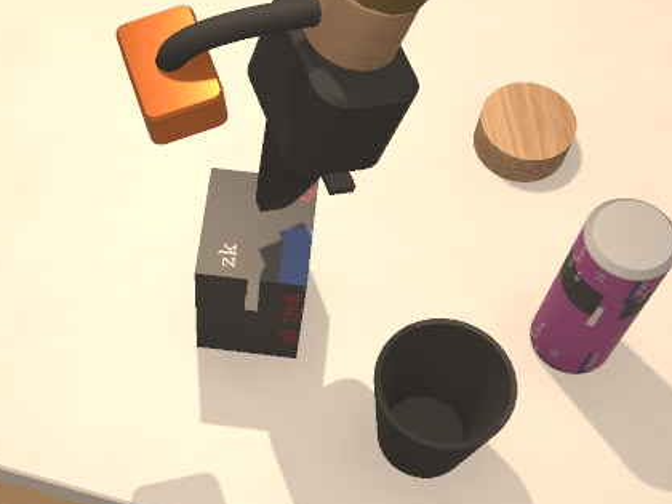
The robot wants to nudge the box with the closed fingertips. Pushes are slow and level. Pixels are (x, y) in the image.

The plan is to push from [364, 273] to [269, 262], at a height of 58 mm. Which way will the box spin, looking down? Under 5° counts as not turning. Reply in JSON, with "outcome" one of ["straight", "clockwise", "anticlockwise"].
{"outcome": "straight"}
